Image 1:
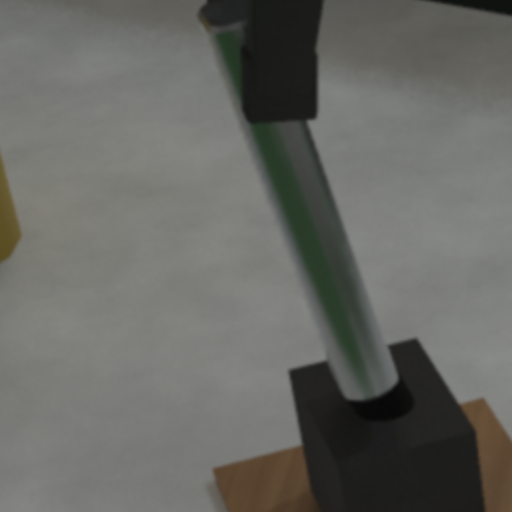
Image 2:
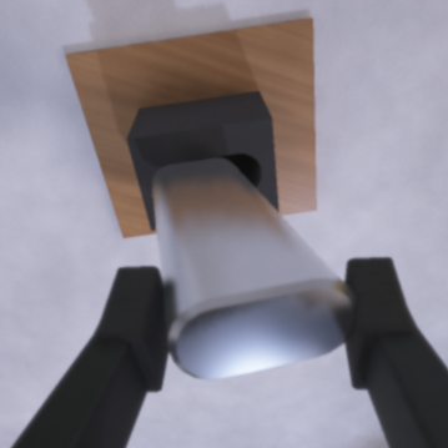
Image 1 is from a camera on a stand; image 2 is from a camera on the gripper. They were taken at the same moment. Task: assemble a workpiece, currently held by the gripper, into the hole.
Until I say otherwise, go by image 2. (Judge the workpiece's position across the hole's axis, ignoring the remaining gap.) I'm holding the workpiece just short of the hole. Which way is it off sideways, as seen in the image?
Left.
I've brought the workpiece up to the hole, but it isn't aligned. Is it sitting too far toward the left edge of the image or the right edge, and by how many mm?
The left edge, 9.5 mm
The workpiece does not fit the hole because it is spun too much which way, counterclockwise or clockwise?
clockwise
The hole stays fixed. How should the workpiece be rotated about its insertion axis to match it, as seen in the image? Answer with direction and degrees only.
counterclockwise 2 degrees
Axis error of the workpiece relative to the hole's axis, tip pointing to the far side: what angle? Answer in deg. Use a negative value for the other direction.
+10
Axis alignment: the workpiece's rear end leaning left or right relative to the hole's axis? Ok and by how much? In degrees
right, 7 degrees
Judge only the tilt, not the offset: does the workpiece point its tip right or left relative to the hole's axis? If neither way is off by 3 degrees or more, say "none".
left
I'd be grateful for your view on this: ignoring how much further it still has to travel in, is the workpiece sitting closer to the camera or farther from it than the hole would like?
closer
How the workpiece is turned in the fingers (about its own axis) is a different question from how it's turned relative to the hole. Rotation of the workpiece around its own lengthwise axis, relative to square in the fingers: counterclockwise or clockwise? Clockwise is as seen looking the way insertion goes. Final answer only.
counterclockwise
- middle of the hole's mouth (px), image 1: (376, 390)
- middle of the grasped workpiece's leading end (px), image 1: (365, 377)
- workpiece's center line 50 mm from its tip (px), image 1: (306, 215)
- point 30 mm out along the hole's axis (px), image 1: (361, 299)
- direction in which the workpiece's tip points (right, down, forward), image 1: [0.24, 0.82, 0.52]
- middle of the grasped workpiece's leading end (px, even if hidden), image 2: (195, 181)
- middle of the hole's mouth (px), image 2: (219, 177)
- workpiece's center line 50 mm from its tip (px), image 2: (215, 223)
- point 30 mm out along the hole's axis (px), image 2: (223, 211)
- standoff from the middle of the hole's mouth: 10.8 mm
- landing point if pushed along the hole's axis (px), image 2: (195, 170)
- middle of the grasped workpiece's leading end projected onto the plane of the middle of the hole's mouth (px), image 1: (370, 409)
